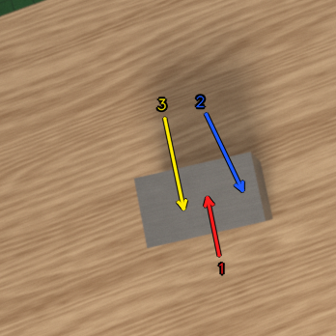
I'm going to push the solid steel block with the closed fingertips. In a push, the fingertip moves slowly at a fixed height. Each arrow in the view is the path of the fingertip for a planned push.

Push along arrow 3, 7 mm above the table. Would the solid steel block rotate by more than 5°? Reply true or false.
true
